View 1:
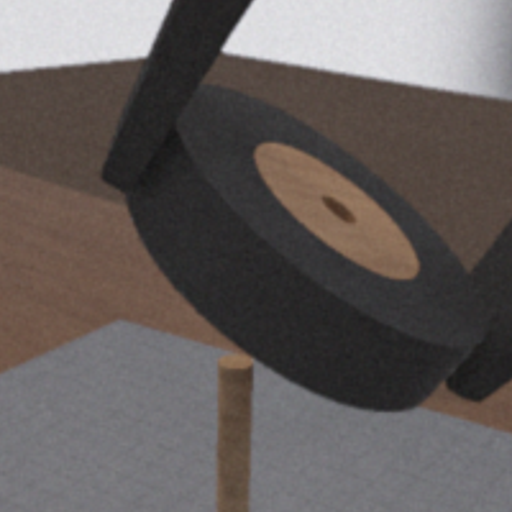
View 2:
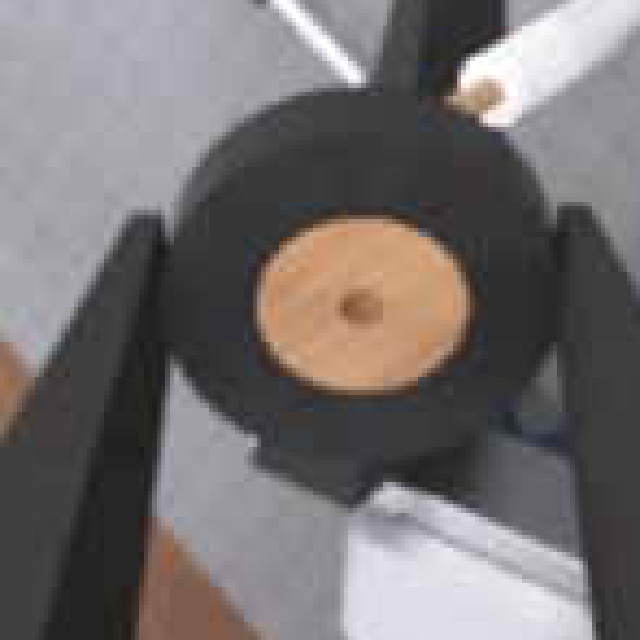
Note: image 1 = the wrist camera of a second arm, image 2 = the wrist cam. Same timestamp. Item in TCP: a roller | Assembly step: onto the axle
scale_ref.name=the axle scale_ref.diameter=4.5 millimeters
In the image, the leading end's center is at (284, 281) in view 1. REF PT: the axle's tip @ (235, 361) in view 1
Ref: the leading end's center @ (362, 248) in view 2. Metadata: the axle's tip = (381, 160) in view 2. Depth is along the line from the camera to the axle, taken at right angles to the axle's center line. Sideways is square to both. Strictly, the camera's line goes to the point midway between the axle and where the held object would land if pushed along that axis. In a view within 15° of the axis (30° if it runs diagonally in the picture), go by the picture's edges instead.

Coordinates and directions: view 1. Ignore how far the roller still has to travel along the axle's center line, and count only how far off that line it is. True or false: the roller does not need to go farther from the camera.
False
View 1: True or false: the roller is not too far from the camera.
True
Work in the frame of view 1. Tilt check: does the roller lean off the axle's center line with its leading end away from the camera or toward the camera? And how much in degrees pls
away, 8 deg
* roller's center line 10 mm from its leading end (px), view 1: (335, 214)
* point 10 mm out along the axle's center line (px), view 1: (237, 285)
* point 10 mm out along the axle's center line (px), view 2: (335, 189)
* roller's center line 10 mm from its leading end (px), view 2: (362, 303)
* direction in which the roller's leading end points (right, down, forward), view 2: [-0.03, -0.46, 0.89]
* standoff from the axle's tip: 12 mm
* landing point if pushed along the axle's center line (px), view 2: (418, 209)
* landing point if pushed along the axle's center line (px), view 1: (280, 378)
